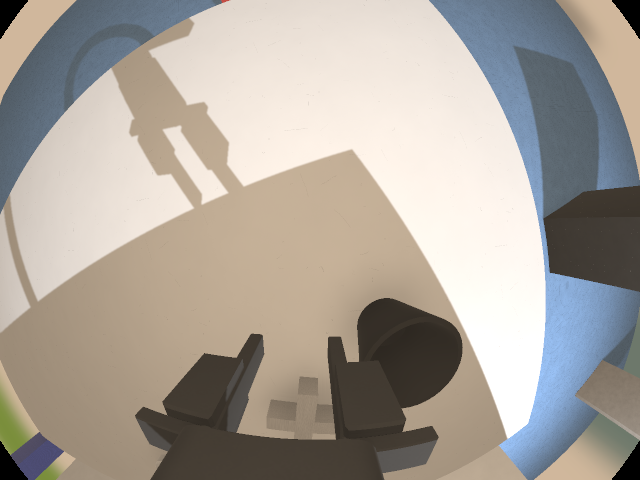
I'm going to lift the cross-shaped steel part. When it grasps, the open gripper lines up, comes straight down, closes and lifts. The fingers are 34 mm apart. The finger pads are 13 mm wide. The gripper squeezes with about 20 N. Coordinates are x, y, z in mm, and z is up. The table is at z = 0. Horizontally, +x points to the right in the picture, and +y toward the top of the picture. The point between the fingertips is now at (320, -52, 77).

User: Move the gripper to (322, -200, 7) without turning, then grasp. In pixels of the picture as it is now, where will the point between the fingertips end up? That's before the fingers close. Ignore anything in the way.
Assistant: (307, 430)

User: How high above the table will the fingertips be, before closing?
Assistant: 7 mm

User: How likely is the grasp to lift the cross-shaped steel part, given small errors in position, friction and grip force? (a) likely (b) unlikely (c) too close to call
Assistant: a

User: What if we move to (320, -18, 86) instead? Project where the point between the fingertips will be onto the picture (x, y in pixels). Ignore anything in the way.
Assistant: (291, 291)

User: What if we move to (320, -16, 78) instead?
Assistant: (293, 282)

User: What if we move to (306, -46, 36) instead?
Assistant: (279, 310)

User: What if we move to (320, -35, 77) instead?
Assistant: (294, 317)

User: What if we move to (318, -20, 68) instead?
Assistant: (292, 285)

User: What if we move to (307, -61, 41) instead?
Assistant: (281, 333)

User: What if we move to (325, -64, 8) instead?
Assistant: (308, 320)

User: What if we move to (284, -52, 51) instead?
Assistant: (244, 324)
